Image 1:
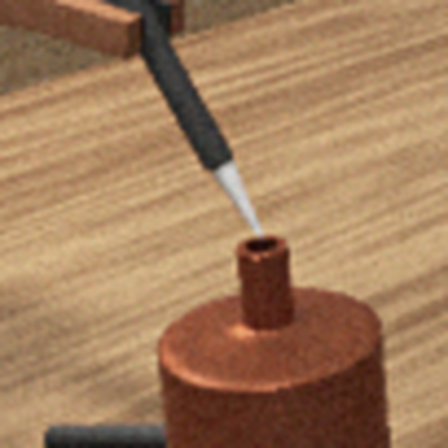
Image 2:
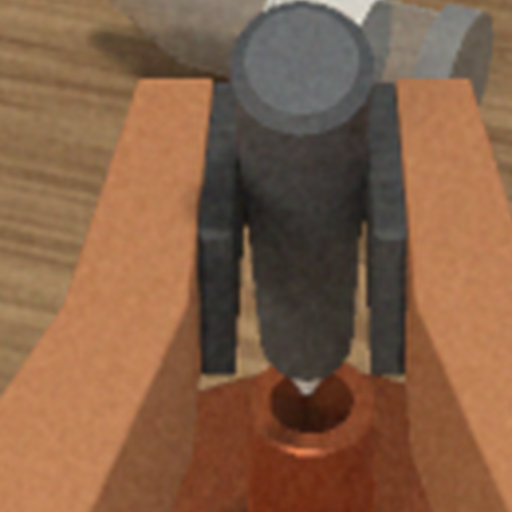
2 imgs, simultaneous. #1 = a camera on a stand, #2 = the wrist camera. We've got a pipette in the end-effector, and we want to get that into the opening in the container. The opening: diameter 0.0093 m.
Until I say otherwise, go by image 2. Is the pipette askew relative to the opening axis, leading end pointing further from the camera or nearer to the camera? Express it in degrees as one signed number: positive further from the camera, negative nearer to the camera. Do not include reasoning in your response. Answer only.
30
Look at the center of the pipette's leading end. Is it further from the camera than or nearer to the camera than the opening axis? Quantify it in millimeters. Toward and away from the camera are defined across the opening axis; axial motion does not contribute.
0.5 mm nearer
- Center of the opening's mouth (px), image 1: [261, 245]
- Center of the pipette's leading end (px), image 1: [260, 235]
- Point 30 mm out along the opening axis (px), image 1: [253, 146]
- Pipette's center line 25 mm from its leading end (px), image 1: [216, 158]
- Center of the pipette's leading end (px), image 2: [307, 387]
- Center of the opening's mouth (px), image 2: [311, 400]
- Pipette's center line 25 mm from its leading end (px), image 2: [306, 329]
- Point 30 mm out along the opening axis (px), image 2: [310, 192]
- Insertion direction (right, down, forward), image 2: [0.00, 0.84, 0.54]
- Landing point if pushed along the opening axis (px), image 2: [307, 403]
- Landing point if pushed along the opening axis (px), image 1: [261, 244]
